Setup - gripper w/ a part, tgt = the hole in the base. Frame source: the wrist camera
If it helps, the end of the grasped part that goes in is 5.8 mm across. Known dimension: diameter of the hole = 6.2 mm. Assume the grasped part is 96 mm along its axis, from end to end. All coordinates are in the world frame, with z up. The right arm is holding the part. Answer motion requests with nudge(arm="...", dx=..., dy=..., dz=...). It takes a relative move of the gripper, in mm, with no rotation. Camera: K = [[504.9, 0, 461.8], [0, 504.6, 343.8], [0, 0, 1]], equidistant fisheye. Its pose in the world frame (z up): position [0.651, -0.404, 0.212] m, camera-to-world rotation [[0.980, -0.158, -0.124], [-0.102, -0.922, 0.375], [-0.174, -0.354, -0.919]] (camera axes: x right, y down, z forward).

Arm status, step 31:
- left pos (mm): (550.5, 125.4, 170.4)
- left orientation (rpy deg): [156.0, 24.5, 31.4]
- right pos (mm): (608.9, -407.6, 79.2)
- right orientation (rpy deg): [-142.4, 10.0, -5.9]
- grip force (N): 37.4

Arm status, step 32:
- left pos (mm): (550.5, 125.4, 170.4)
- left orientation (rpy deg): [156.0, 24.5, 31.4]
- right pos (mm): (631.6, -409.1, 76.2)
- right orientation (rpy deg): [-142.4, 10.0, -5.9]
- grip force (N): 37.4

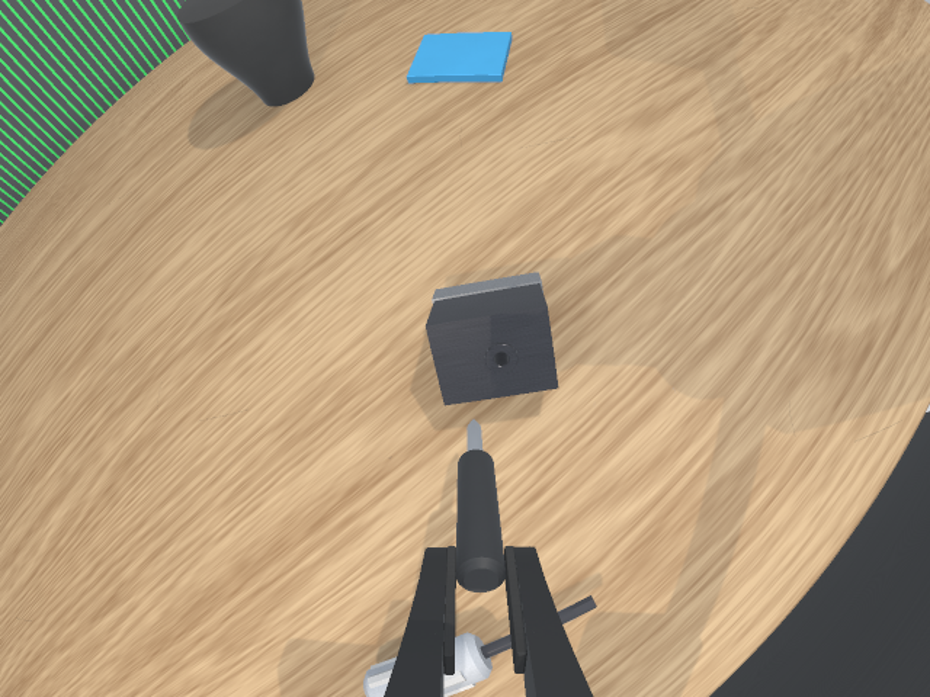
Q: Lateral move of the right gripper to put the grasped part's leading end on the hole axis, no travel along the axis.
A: nudge(arm="right", dx=15.1, dy=14.1, dz=13.6)
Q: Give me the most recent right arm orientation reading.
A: [-142.4, 10.0, -5.9]
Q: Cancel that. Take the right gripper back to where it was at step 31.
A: nudge(arm="right", dx=-22.7, dy=1.5, dz=3.0)
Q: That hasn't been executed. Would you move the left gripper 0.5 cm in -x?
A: nudge(arm="left", dx=-5.0, dy=0.0, dz=0.0)
